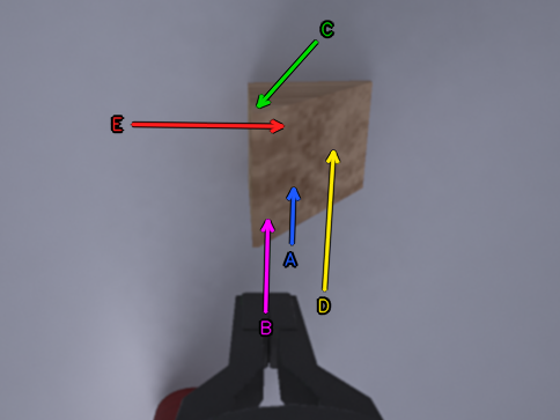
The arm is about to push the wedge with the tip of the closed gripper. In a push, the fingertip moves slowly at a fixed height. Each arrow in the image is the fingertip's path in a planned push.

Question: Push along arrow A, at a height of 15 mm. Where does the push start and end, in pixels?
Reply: From [291, 243] to [293, 189]

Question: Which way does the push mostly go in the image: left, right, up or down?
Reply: up

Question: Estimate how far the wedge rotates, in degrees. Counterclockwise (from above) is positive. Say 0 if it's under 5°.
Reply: 0
